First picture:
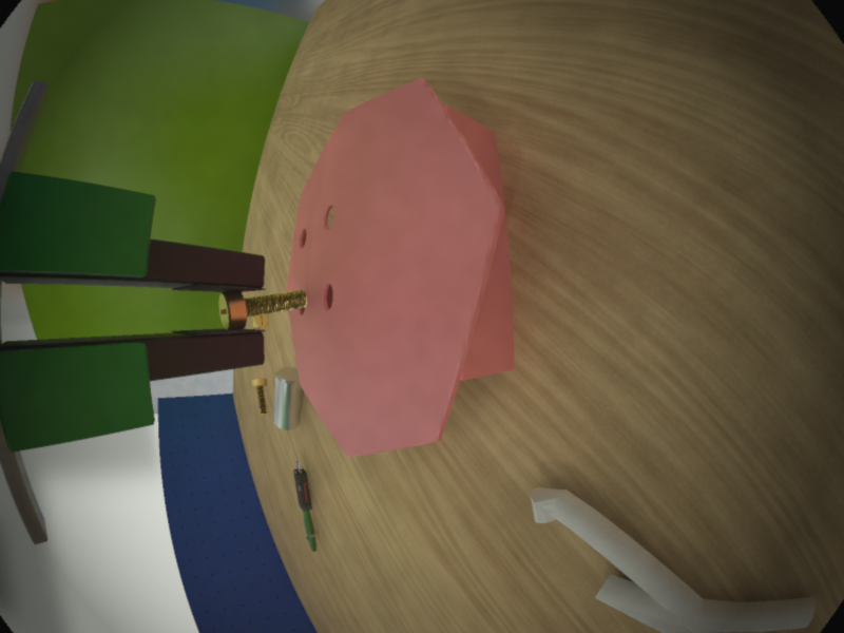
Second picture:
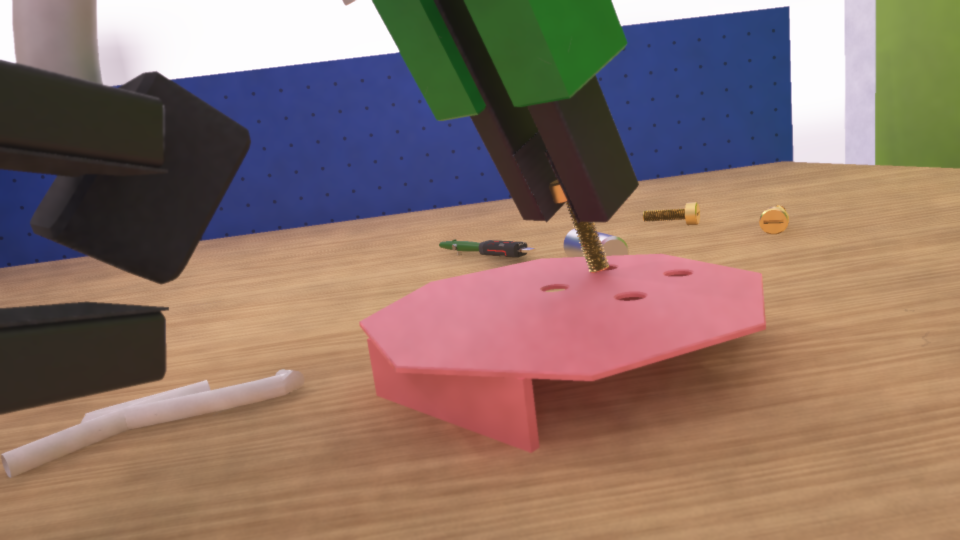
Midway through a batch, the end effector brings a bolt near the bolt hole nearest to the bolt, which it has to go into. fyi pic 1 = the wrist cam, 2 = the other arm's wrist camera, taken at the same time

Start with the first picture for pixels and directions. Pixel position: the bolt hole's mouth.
(301, 303)
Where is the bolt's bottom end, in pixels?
(303, 298)
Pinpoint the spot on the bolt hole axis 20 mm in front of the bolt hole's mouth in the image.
(258, 303)
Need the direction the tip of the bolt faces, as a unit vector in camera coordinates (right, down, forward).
[0.65, -0.17, 0.74]
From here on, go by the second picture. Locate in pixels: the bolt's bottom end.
(599, 268)
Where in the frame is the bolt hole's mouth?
(604, 267)
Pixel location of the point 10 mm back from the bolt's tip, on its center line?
(591, 244)
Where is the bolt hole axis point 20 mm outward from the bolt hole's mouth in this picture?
(600, 215)
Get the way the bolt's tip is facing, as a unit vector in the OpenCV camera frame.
[0.35, 0.92, 0.19]
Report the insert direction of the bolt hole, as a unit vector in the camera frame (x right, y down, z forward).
[0.13, 0.97, 0.20]
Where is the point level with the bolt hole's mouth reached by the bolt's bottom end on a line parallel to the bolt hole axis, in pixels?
(599, 271)
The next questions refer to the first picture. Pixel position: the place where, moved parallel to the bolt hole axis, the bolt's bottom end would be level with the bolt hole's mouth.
(305, 298)
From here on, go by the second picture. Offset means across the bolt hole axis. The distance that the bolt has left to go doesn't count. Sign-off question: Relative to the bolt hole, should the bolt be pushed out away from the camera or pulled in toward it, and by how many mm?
Out away from the camera, 5.8 mm
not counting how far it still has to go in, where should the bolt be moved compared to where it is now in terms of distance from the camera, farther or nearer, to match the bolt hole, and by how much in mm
farther, 5.8 mm
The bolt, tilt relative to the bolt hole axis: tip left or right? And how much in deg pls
13 deg right
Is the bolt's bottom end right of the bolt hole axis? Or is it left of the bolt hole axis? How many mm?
2.0 mm left
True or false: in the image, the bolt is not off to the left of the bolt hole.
False
